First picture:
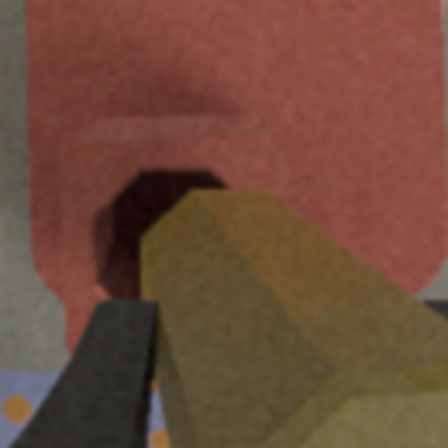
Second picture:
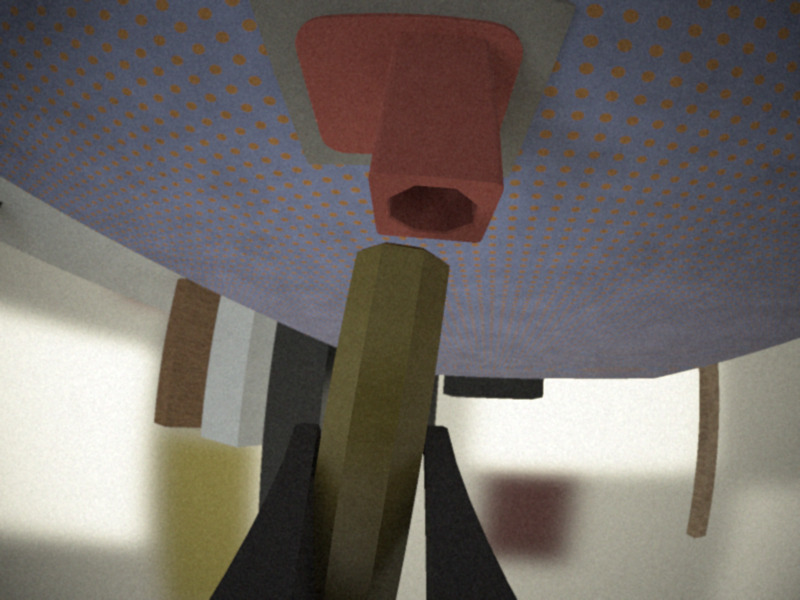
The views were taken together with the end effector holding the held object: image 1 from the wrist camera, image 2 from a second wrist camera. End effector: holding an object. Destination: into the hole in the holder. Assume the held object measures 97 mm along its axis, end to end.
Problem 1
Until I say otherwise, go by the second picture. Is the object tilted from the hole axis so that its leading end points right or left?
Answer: Right
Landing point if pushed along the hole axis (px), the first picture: [223, 254]
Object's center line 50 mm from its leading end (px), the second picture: [369, 461]
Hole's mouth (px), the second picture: [432, 212]
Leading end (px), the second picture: [403, 261]
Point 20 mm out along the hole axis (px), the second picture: [428, 280]
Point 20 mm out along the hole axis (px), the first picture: [176, 275]

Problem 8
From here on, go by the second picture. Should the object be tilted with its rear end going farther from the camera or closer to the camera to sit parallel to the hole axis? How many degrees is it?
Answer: 0°
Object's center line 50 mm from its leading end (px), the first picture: [288, 365]
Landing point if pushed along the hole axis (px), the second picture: [408, 209]
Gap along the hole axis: 1.6 cm
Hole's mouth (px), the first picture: [177, 251]
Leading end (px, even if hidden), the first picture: [227, 272]

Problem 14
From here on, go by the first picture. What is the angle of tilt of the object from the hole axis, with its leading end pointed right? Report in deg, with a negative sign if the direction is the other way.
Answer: -4
